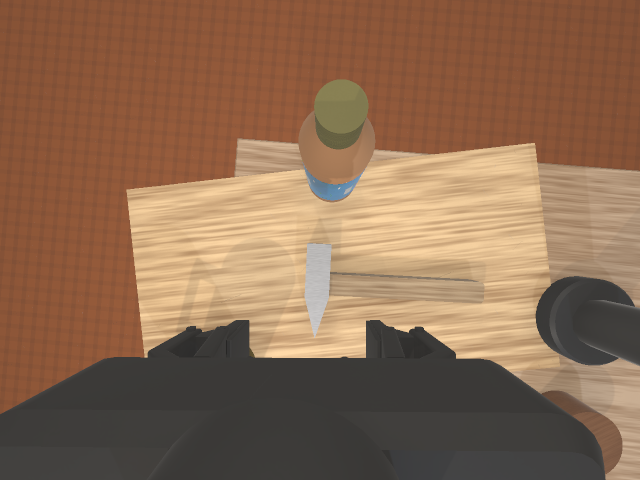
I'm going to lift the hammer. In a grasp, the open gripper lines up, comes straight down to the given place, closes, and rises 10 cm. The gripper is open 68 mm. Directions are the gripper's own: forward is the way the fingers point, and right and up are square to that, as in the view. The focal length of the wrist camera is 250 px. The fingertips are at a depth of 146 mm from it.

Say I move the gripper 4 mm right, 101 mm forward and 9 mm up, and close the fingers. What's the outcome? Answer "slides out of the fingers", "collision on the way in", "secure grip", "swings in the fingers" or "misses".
misses

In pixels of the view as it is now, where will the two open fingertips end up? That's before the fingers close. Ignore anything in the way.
(284, 289) and (352, 289)

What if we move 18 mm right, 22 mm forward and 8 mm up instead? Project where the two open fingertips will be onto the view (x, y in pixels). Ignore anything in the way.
(286, 314) and (387, 314)

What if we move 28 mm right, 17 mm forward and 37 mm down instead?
(299, 385) and (404, 386)
